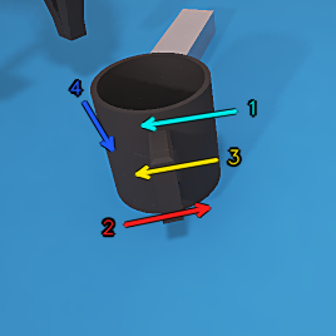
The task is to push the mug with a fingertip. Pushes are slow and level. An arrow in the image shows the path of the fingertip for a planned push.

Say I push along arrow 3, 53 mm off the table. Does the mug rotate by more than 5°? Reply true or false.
true
